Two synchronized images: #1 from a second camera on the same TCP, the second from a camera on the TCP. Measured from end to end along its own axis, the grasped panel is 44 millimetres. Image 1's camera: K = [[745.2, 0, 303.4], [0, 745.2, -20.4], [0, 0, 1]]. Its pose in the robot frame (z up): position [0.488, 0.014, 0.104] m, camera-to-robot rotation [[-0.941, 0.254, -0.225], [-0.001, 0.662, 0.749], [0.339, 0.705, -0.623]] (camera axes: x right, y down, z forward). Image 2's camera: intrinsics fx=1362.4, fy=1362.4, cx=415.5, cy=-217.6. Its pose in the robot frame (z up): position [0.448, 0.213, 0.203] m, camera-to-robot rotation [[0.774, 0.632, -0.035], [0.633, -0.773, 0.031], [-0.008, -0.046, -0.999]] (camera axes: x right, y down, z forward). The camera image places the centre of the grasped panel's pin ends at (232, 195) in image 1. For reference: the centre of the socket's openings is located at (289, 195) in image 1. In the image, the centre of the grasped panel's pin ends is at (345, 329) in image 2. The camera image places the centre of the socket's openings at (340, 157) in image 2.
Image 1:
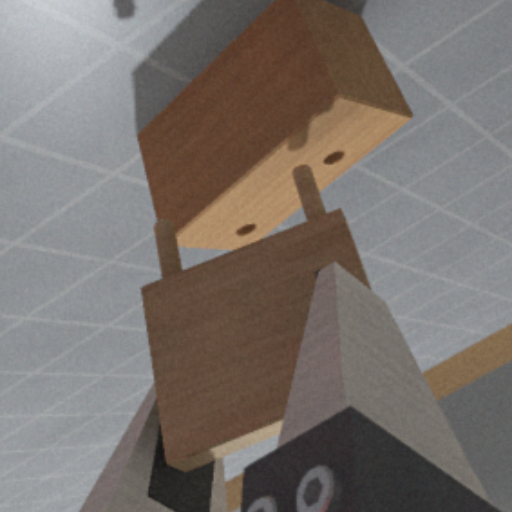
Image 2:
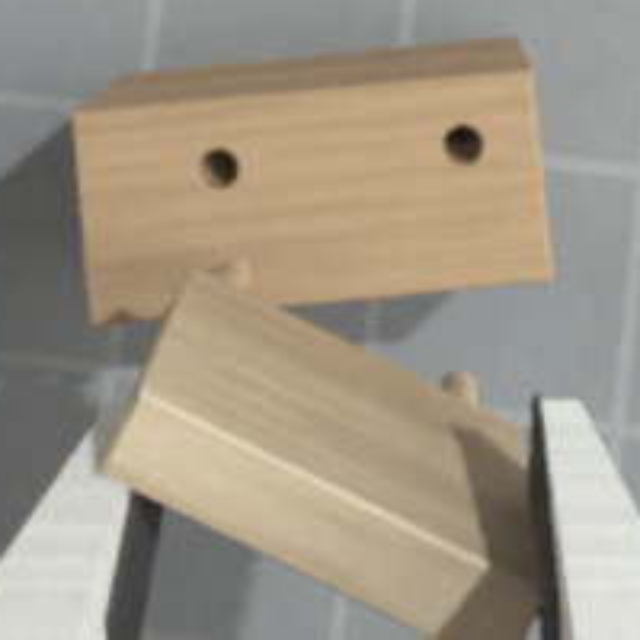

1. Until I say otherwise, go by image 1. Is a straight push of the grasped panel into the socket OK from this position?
No. Swing the grasped panel's tail end 3° right and 3° away from the camera, pivoting on its leading end. Twist it 33° counterclockwise, as seen from its tail end. Move the grasped panel 11.8 mm right and 16.3 mm away from the camera. Then slide it straight in.

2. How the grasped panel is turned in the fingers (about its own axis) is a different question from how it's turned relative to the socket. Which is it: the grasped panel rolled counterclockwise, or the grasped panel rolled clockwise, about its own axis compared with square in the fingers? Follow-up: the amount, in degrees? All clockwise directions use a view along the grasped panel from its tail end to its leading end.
clockwise, 27°
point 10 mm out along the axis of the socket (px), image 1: (304, 234)
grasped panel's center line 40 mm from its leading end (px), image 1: (283, 397)
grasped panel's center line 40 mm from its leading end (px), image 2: (326, 510)
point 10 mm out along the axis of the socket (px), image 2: (334, 177)
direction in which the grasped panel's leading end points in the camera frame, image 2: [-0.01, -0.02, 1.00]
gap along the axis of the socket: 2.8 mm
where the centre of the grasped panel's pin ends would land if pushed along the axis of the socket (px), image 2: (347, 321)
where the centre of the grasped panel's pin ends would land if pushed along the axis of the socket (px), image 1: (228, 183)

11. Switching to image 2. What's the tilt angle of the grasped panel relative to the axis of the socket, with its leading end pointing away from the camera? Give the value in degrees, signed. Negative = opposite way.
-4
